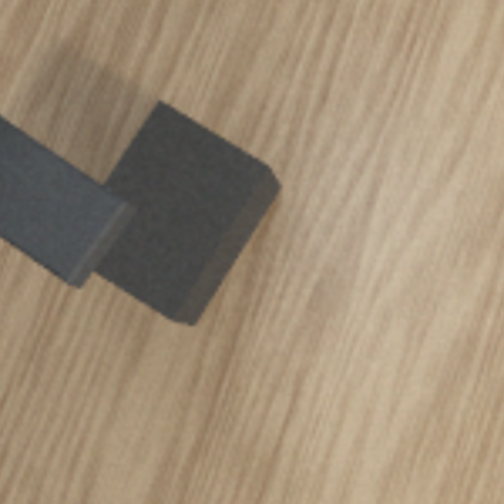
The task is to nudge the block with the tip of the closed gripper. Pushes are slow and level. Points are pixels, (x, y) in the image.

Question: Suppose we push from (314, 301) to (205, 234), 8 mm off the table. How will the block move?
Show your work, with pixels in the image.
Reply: In the image, it goes mostly left.
The center of mass is at (177, 216). Projected to the push's height, it's at (184, 221).
The push's line passes through the center of mass.
Pushing left, through the center of mass, slides it with almost no turn.
Answer: It slides along with almost no turn.
